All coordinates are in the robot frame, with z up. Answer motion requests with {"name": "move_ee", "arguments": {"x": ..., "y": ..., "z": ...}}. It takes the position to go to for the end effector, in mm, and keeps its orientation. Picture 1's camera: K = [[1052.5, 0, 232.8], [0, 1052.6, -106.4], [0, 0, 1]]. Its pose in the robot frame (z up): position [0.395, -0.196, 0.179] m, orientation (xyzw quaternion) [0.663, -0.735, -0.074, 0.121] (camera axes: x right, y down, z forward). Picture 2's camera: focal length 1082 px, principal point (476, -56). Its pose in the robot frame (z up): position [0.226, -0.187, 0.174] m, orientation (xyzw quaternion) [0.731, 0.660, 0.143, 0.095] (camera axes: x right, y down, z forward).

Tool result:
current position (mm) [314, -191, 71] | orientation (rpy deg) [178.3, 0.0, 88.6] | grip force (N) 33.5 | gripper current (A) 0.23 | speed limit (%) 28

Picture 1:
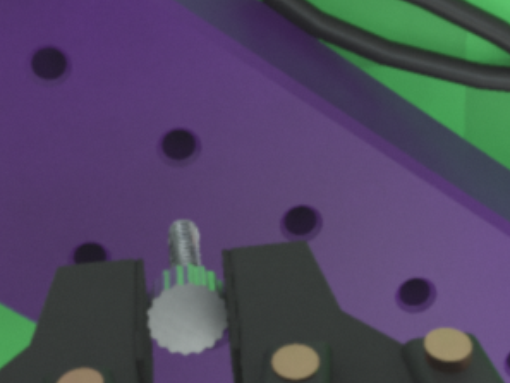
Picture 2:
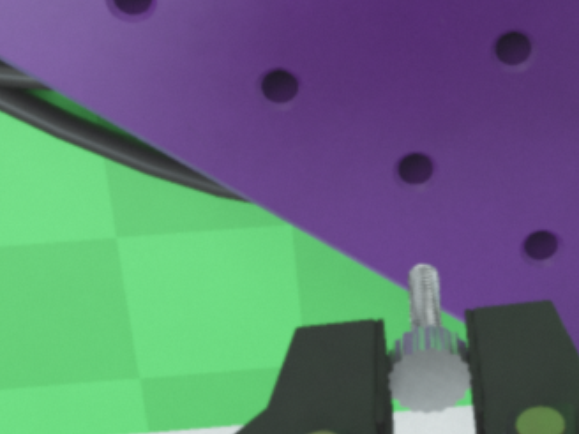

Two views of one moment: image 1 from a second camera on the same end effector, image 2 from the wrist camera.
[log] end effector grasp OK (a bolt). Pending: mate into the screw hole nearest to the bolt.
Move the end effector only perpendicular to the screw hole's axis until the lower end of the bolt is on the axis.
{"name": "move_ee", "arguments": {"x": 313, "y": -191, "z": 71}}
